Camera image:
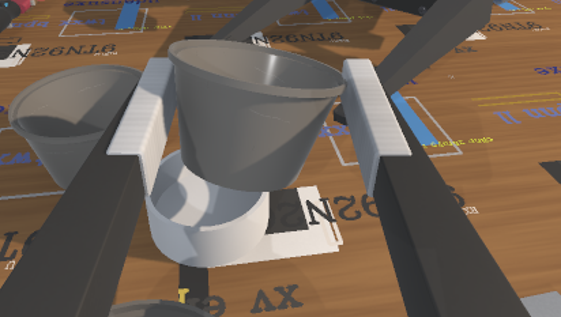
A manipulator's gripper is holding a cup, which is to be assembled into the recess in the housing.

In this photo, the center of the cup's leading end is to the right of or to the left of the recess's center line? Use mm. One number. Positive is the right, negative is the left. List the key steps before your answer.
Leading end at [240, 160], recess at [207, 181]
Gap along the axis ≈ 15.8 mm
Pushed straight in, it lands at [241, 197]
Its miss has a component of 32.8 px to the right
Scale that way ≈ 2.96 px/mm
Offset = 32.8 / 2.96 = 11.1 mm
=> 11.1
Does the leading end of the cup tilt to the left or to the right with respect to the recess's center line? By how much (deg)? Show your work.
Leading end at [240, 160]
30 mm back along its center line: [258, 69]
If it were straight, that would be at [238, 78]
The difference has a component of 21.6 px to the right
At about 3.45 px/mm, that's 21.6 / 3.45 = 6.3 mm
Its tail end leans asin(6.3 / 30) = 12° that way, so its leading end points to the left
=> Left, 12 degrees
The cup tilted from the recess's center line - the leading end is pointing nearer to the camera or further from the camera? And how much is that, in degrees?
Nearer, 14 degrees
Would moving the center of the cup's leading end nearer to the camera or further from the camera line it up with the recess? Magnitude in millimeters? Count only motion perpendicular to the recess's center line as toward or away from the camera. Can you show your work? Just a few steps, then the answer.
Leading end at [240, 160], recess at [207, 181]
Gap along the axis ≈ 15.8 mm
Pushed straight in, it lands at [241, 197]
Its miss has a component of 18.5 px nearer to the camera
Scale that way ≈ 2.12 px/mm
Offset = 18.5 / 2.12 = 8.7 mm
=> Further, 8.7 mm
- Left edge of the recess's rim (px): [149, 185]
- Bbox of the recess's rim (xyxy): [149, 145, 264, 226]
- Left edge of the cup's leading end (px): [181, 153]
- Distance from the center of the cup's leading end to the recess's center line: 14.1 mm
